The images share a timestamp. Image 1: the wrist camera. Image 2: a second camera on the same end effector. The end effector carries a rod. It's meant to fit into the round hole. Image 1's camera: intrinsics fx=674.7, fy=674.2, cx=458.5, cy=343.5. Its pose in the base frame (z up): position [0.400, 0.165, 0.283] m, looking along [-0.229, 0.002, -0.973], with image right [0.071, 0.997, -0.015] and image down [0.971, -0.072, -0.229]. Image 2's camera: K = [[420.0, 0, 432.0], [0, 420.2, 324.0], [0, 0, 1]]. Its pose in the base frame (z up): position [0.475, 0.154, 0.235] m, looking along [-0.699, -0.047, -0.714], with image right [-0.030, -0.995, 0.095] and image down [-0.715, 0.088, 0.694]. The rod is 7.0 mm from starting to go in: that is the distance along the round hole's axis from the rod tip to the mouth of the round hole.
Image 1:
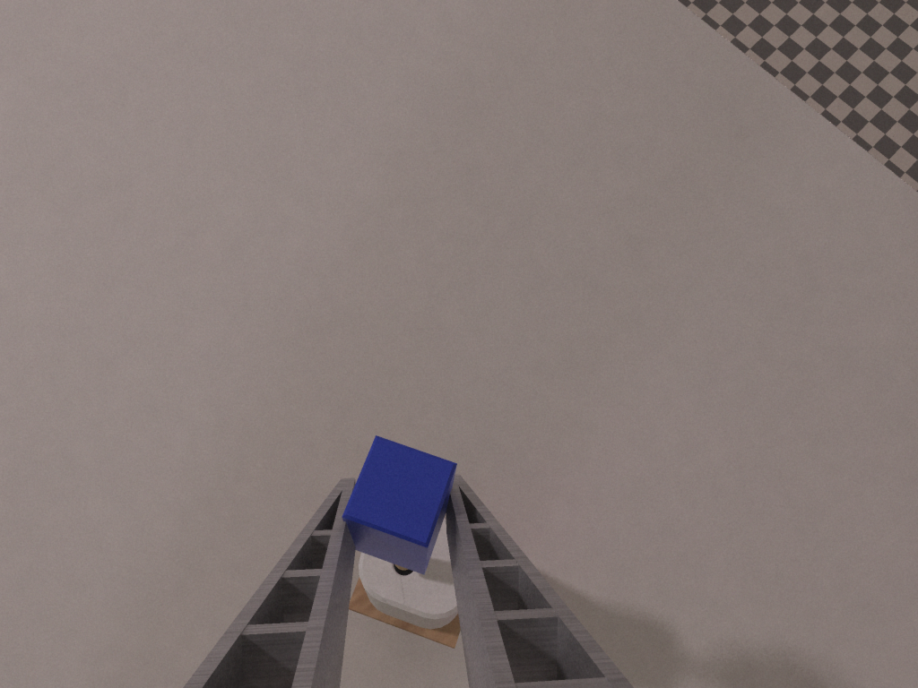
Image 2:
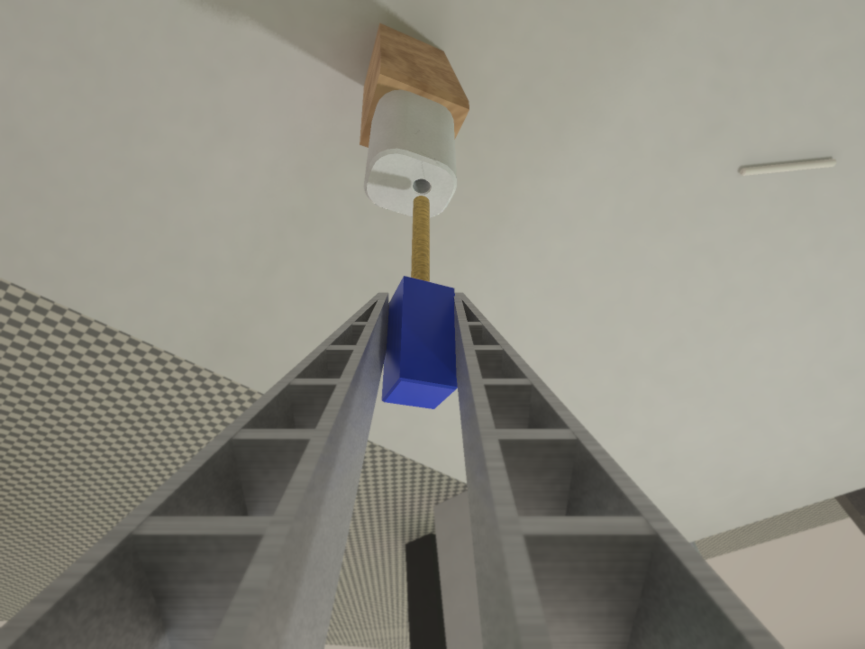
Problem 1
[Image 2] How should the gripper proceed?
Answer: It's lined up and straight, so push it straight in.

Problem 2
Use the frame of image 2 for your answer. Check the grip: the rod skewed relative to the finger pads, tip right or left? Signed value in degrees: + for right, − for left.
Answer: -0.3

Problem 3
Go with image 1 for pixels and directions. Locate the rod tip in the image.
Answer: (404, 558)

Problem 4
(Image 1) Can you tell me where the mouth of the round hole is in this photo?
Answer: (404, 563)

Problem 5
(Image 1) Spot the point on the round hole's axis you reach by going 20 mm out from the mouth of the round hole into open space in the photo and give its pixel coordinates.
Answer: (404, 548)

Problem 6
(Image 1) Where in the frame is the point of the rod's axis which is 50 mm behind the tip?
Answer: (401, 509)

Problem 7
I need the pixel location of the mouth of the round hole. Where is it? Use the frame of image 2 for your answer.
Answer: (421, 187)

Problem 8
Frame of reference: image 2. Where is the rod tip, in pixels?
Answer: (421, 202)

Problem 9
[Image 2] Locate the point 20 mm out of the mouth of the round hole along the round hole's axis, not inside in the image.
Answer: (420, 233)

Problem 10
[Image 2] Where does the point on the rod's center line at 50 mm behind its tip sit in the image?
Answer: (419, 344)

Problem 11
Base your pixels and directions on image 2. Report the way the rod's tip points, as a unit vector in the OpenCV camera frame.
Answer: [-0.01, -0.84, 0.54]

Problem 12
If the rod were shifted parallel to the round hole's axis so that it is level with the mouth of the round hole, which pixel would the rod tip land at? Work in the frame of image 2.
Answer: (421, 186)

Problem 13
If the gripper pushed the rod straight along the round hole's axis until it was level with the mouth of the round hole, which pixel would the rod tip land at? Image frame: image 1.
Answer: (404, 563)

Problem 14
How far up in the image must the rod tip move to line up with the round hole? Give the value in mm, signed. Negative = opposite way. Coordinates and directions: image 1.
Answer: 0.1
